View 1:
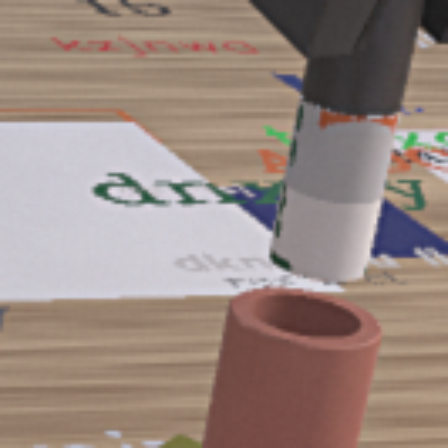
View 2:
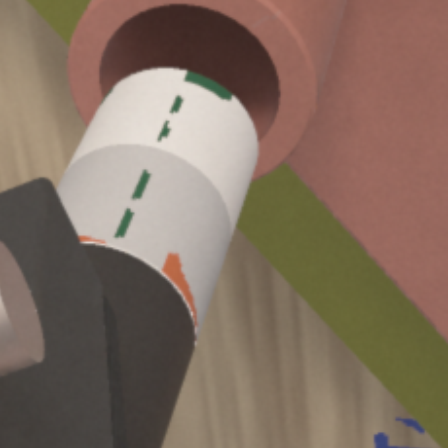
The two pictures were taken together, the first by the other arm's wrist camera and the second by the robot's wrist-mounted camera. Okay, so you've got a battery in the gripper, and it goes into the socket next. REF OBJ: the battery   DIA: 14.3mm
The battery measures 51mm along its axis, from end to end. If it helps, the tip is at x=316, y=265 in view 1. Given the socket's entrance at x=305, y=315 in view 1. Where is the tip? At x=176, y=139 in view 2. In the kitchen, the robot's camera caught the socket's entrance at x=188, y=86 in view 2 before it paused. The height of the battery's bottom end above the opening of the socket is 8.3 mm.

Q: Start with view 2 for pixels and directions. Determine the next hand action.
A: Shift the battery 0.08 cm left. Then slide it straight in.
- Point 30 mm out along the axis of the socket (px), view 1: x=345, y=122
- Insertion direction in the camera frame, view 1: [-0.09, 0.89, 0.44]
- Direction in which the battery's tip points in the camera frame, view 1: [-0.09, 0.90, 0.44]
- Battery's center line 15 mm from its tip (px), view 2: x=132, y=241
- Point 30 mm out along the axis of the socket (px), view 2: x=100, y=290
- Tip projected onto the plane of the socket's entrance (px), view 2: x=196, y=90
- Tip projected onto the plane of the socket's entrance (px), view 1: x=305, y=317

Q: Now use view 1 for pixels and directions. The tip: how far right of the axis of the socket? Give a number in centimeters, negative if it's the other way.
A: 0.01
